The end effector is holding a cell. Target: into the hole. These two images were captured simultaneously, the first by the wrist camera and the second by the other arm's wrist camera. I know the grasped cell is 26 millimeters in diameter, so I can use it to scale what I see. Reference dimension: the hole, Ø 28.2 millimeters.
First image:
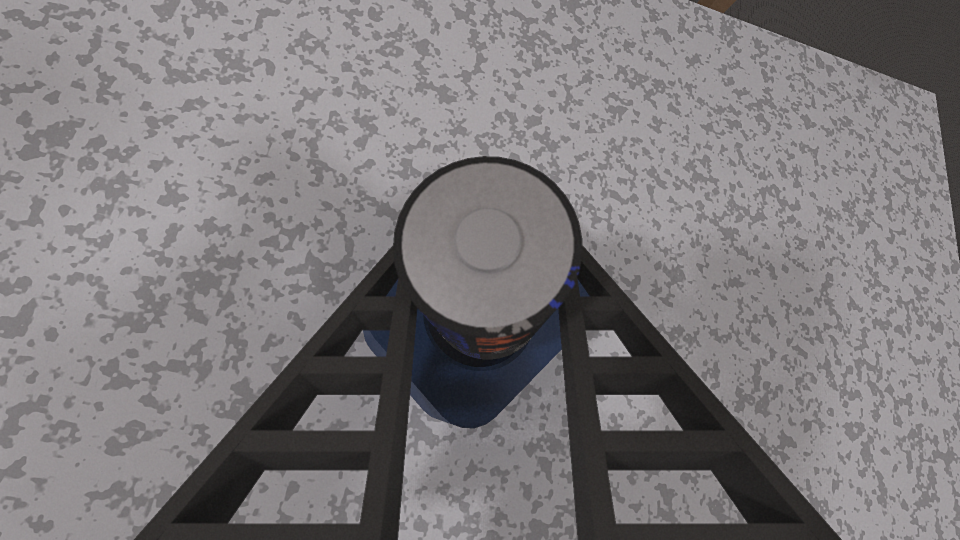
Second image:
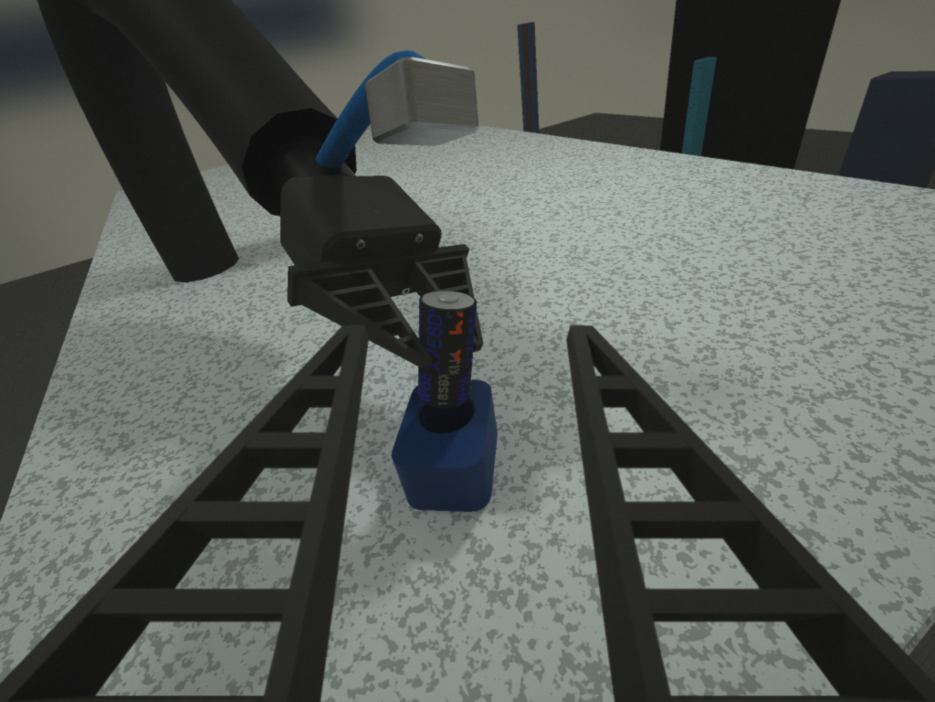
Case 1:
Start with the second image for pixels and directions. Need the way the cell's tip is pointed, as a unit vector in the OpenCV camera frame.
[-0.06, 0.90, 0.44]
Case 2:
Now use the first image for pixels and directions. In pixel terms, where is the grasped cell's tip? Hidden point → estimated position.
x=487, y=304
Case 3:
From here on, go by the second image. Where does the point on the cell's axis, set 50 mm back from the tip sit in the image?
x=448, y=299
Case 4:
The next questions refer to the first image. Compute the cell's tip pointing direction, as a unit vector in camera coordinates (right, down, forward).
[0.00, 0.24, 0.97]
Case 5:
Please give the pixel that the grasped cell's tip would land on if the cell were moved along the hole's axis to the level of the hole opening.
x=476, y=311
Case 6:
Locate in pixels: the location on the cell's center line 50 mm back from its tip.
x=487, y=241
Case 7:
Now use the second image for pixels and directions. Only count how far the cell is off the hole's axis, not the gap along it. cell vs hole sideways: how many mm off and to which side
1.0 mm, right
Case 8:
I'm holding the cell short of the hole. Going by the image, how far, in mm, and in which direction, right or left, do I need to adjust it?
1.0 mm, left
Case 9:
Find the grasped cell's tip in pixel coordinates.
x=444, y=394
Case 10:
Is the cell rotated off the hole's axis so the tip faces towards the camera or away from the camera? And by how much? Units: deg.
Towards, 7.7°
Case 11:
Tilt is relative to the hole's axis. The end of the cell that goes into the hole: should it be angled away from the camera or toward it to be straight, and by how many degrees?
Away from the camera, 7.7°
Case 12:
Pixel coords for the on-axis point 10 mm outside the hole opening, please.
x=442, y=397
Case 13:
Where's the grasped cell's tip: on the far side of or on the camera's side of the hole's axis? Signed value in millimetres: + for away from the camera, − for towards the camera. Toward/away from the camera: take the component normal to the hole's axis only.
0.5
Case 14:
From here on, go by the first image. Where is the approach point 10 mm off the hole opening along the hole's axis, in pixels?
x=491, y=305
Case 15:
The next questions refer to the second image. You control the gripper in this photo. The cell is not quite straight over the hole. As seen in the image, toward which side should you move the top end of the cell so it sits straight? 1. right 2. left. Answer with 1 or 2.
2
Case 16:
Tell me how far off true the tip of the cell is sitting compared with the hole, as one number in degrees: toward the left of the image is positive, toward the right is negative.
13.1°
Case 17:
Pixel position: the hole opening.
x=445, y=411
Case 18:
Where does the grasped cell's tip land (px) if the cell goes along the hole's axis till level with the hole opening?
x=447, y=410
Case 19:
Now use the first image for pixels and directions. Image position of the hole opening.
x=480, y=312
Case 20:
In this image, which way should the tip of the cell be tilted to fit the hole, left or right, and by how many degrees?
Left, 15.1 degrees
